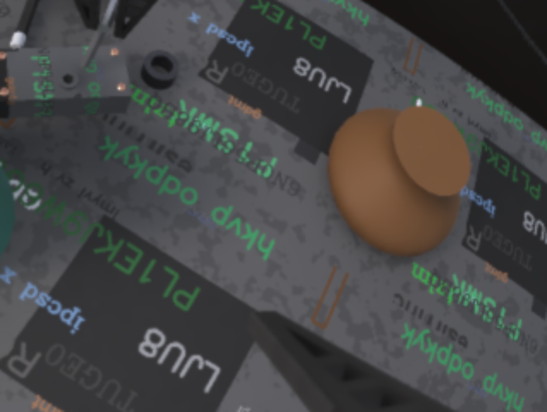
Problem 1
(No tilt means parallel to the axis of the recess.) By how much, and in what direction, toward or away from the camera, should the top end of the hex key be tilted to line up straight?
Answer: 3° toward the camera

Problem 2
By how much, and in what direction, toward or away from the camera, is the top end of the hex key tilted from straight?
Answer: 3° away from the camera

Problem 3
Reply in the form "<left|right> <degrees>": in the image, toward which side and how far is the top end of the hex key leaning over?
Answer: right 9

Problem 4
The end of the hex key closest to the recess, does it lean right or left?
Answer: It leans left.

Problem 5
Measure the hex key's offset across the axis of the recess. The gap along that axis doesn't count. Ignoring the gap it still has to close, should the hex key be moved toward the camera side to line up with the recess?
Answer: Yes

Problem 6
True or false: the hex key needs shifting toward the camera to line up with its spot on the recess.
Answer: True

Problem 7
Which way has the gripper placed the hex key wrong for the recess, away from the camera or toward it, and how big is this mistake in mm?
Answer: Away from the camera, 12 mm.

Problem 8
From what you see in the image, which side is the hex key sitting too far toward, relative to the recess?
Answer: The right

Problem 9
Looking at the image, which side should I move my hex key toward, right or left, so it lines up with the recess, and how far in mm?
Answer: Left, 8 mm

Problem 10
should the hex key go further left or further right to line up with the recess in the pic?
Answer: further left
